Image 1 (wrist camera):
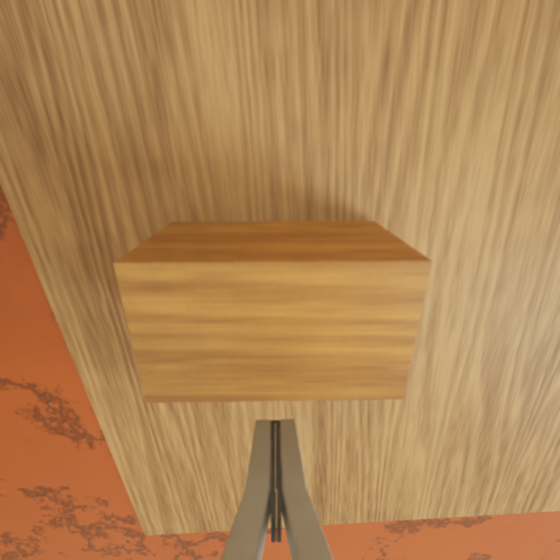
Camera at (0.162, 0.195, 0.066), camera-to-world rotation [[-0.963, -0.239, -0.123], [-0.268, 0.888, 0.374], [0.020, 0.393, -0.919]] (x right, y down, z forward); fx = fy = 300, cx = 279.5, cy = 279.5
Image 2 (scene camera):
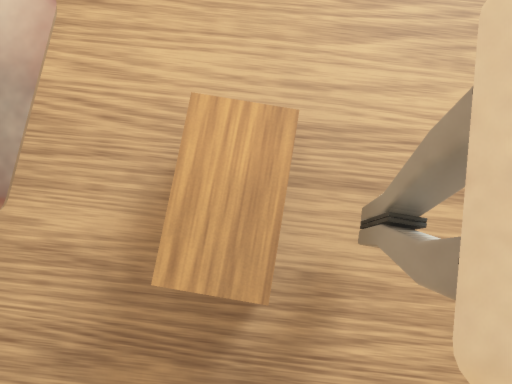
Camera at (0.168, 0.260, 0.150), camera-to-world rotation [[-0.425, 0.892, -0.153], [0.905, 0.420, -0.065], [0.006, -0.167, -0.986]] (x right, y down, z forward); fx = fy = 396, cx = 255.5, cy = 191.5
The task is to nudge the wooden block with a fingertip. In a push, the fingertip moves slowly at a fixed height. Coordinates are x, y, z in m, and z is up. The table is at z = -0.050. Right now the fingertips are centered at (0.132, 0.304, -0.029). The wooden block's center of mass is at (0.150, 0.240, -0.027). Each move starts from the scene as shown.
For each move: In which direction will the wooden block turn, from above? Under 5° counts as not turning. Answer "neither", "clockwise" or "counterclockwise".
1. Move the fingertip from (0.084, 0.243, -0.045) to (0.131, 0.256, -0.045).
clockwise
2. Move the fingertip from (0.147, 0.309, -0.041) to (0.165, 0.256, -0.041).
clockwise
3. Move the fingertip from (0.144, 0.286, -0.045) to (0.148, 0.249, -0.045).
neither
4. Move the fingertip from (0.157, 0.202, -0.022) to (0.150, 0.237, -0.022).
neither
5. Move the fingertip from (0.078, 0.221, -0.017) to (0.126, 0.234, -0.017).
neither
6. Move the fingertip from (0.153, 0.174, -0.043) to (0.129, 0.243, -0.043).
clockwise
